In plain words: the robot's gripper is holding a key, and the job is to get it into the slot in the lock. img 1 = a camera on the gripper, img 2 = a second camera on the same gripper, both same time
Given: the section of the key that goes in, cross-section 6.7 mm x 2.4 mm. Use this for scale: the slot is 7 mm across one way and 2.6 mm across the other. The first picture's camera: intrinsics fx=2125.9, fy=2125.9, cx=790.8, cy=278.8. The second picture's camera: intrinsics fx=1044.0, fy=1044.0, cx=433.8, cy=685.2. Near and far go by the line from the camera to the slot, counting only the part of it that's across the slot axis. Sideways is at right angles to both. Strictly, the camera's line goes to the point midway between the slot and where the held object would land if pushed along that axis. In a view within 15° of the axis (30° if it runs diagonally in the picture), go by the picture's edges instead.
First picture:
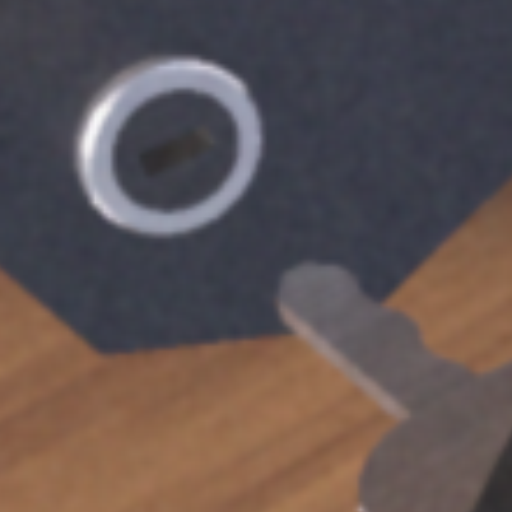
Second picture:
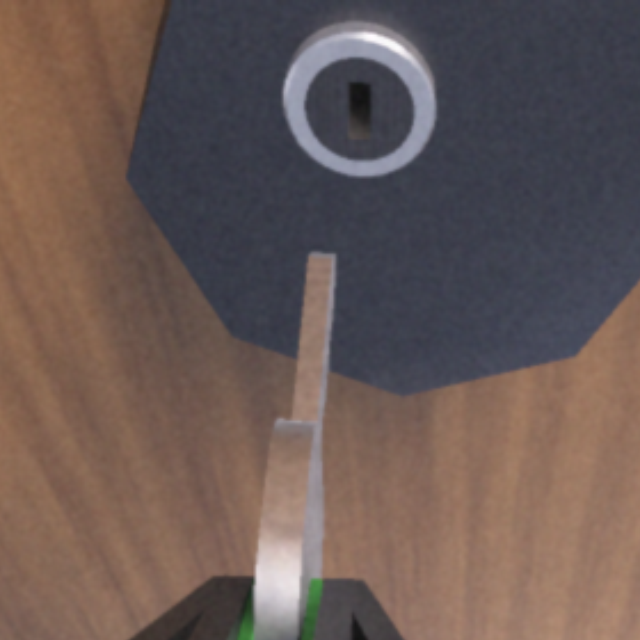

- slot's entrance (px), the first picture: (176, 151)
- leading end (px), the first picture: (297, 278)
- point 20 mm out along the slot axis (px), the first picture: (265, 234)
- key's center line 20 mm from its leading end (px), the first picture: (415, 377)
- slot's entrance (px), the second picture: (359, 111)
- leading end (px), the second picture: (323, 260)
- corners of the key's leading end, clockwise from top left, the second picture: (311, 252), (334, 254), (335, 269), (312, 267)
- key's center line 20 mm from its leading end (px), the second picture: (308, 414)
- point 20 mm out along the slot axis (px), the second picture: (352, 231)
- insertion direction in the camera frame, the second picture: [0.01, -0.89, 0.45]
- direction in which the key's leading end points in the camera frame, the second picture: [0.03, -0.91, 0.41]
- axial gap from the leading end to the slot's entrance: 24.3 mm
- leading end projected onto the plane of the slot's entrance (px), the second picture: (335, 112)
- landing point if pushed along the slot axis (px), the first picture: (188, 174)

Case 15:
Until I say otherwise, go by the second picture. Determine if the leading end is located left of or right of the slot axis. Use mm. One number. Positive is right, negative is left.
-2.8

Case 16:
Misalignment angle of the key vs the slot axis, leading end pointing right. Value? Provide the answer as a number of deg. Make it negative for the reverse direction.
1

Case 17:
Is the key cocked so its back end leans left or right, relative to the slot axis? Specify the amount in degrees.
1° left

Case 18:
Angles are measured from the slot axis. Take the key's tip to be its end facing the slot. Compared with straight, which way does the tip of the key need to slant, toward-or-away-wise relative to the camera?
Away from the camera

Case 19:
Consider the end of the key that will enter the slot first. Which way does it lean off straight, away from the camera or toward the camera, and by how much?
Toward the camera, 3°
